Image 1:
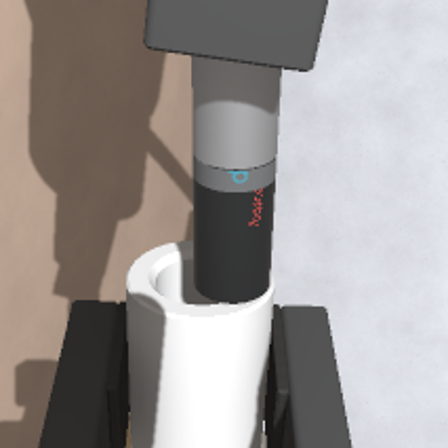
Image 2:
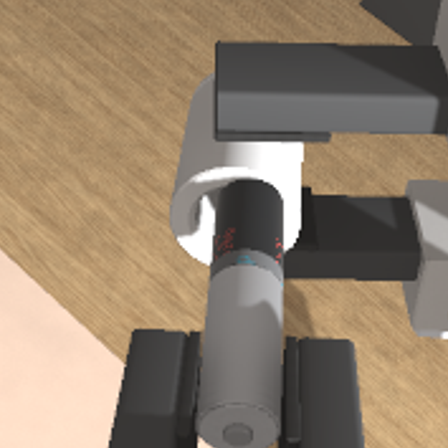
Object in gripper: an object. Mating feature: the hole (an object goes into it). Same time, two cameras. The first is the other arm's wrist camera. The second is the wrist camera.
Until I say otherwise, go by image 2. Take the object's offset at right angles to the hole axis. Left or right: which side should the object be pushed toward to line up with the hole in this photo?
left

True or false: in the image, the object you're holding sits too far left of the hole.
False

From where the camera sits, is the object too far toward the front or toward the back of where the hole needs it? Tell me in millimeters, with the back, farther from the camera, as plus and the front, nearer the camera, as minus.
-4.4 mm

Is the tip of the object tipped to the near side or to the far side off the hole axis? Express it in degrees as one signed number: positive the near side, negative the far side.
1.3

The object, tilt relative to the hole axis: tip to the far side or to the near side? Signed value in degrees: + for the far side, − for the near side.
-1.3

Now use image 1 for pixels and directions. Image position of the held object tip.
(231, 283)

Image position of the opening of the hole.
(200, 275)

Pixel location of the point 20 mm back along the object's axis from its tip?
(234, 149)

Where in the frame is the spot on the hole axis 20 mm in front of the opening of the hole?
(203, 141)

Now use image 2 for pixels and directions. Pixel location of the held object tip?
(250, 203)

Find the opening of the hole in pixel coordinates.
(234, 222)

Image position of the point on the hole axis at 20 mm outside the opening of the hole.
(224, 309)

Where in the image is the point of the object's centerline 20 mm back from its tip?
(245, 293)

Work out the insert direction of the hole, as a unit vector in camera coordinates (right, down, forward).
[0.07, -0.67, 0.74]

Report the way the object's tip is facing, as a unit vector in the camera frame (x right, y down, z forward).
[0.05, -0.69, 0.72]

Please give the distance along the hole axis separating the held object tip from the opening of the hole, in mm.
0.3 mm

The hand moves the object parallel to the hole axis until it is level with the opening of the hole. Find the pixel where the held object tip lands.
(250, 202)

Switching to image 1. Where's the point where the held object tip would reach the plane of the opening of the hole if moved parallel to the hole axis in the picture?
(231, 285)

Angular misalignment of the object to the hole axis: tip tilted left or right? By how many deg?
Right, 1.3°

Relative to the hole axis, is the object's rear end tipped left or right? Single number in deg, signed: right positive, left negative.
-1.3
